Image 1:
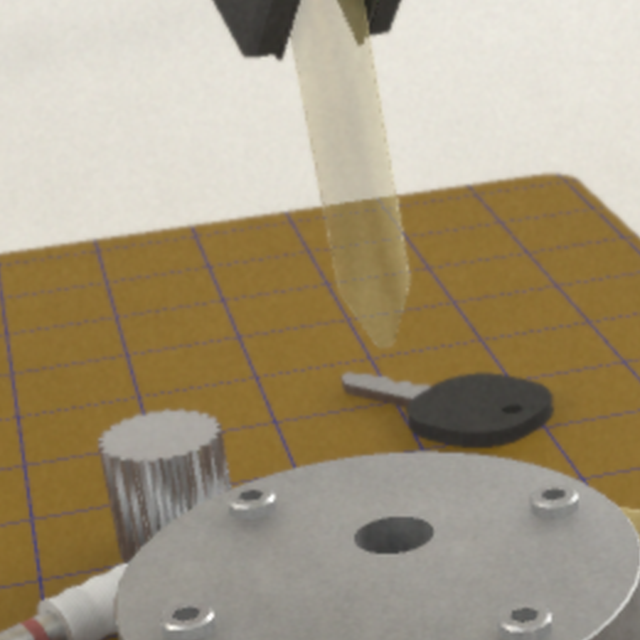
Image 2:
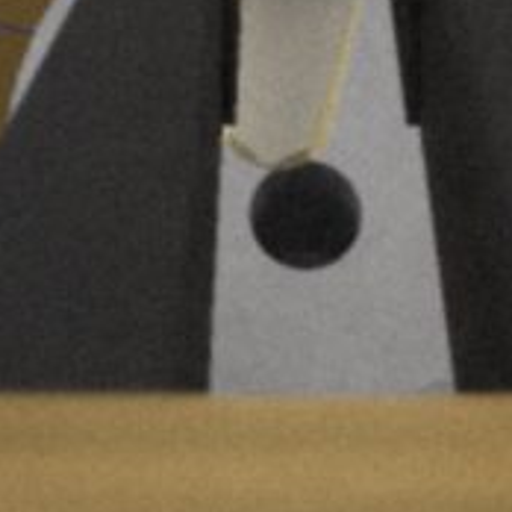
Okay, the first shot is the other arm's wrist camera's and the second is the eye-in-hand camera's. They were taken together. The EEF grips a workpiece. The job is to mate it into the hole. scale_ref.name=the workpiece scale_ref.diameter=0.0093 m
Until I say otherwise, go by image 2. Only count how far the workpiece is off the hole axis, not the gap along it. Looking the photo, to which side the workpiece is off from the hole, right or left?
Left
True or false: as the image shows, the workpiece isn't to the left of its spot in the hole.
False
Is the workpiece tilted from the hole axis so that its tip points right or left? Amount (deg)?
Left, 4°
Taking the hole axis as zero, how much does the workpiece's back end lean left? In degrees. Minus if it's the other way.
-4
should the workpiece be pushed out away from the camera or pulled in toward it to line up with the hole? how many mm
pushed out away from the camera, 3 mm
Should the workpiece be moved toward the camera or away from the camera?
away from the camera
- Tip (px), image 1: x=385, y=344
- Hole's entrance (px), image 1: x=394, y=534
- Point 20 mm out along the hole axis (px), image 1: x=378, y=398
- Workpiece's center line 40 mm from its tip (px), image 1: x=330, y=37
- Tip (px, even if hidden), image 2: x=269, y=152
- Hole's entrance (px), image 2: x=305, y=214
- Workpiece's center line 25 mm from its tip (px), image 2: x=290, y=29
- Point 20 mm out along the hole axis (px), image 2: x=308, y=137
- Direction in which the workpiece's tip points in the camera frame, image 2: [-0.07, 0.54, 0.84]
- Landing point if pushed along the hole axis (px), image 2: x=269, y=249
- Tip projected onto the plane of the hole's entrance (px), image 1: x=404, y=518
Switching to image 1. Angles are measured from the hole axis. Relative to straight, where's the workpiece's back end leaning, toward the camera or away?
It's leaning toward the camera.
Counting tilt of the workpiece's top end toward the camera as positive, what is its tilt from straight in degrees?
2°
